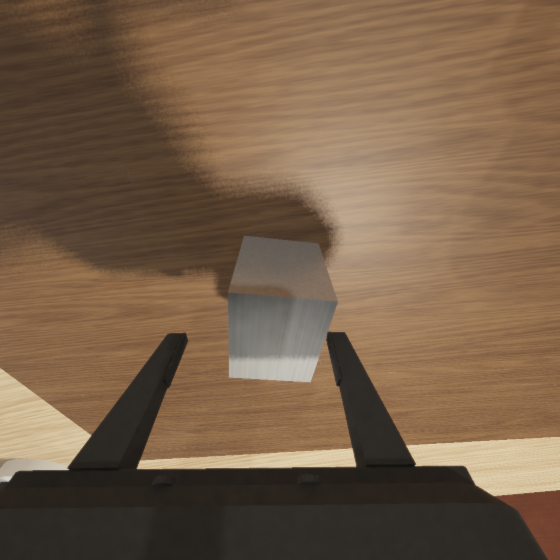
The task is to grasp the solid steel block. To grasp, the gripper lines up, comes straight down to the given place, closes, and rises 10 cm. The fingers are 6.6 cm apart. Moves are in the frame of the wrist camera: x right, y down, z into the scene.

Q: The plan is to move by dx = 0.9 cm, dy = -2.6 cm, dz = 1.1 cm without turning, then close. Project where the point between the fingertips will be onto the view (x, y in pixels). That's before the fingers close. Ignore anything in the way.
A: [276, 280]

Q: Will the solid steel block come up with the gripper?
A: Yes

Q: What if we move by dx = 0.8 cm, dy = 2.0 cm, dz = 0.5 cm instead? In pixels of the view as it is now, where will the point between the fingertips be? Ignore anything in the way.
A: [275, 373]

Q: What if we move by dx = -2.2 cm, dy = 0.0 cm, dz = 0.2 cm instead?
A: [212, 334]

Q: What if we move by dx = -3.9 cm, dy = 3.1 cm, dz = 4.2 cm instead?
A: [204, 367]
